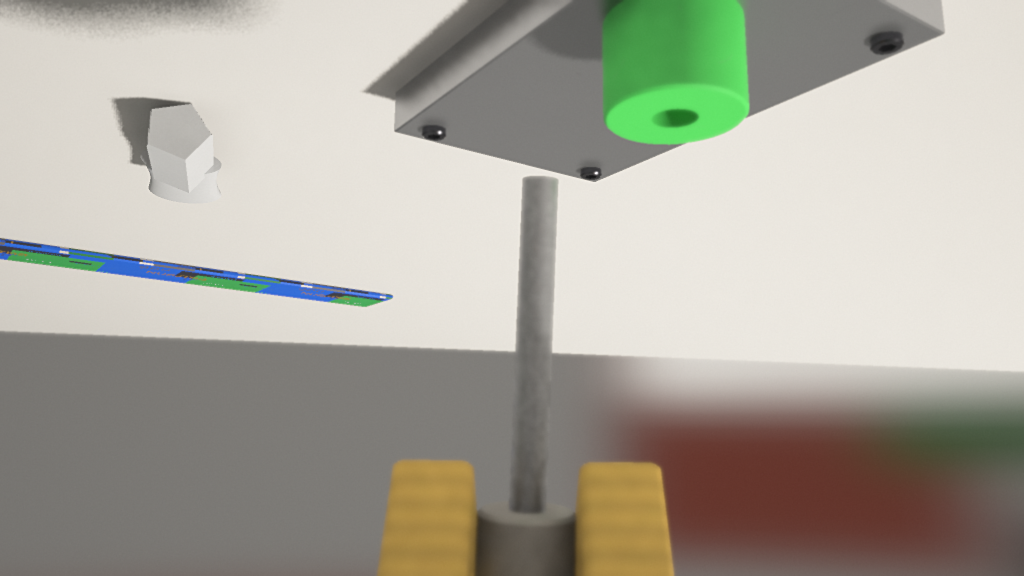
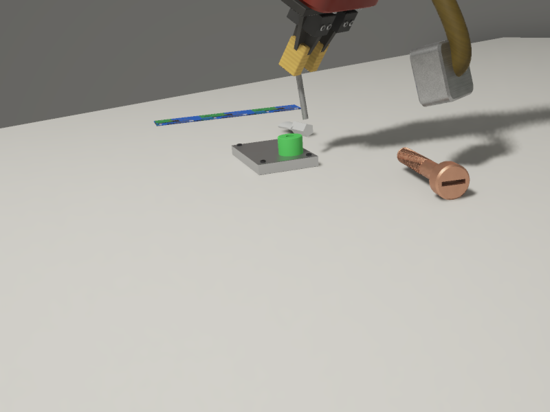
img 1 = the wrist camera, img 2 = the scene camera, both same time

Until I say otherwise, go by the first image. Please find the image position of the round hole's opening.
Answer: (675, 118)
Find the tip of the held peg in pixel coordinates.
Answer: (540, 179)
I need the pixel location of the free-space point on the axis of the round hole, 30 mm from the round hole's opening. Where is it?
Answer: (682, 339)
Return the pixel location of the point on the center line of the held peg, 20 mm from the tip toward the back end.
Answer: (534, 334)
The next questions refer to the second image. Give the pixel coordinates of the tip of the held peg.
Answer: (305, 119)
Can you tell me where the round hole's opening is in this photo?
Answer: (289, 135)
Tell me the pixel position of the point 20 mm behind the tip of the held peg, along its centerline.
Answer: (301, 93)
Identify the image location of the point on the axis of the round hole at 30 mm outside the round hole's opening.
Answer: (287, 97)
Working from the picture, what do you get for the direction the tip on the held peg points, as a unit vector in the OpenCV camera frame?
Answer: [0.16, 0.97, 0.19]
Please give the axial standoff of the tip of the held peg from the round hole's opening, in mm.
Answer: 10
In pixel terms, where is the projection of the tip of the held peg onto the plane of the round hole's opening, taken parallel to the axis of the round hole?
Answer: (306, 131)
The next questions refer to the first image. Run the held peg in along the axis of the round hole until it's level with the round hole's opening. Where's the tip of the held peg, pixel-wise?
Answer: (540, 108)
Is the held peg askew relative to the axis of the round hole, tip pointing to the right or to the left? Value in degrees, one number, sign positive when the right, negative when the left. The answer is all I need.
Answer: 3
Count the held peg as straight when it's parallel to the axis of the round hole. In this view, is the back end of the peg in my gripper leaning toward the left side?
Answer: Yes
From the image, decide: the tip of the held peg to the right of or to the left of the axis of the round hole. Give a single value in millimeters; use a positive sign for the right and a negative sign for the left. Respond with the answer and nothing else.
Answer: -18
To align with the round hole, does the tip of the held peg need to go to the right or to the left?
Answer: right
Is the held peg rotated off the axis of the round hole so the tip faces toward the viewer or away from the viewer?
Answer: toward
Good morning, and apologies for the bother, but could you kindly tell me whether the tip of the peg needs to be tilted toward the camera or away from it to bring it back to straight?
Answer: Away
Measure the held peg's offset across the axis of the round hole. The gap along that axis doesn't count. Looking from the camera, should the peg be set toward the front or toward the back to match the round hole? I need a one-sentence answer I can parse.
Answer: It should be set toward the back.
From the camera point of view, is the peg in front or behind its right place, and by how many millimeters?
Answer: In front, 5 mm
